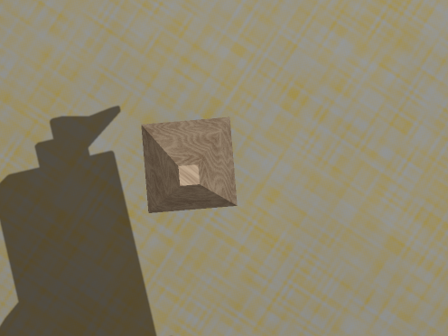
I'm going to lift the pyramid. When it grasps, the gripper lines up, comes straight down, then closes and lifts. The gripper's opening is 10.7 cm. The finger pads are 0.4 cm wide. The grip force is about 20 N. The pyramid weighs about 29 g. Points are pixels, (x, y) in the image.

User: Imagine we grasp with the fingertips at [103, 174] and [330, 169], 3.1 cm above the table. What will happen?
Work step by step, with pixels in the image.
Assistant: Way in: clear.
The fingers overlap it by 1.8 cm from their tips.
Width at the pads: 2.2 cm
Once gripped, the pads press on it about 25° from head-on.
Weight: about 29 g
Center of mass: [189, 167], 0.1 cm horizontally from the middle of where it's gripped
The pads can hold that.
Answer: It's held firmly, and lifts cleanly.
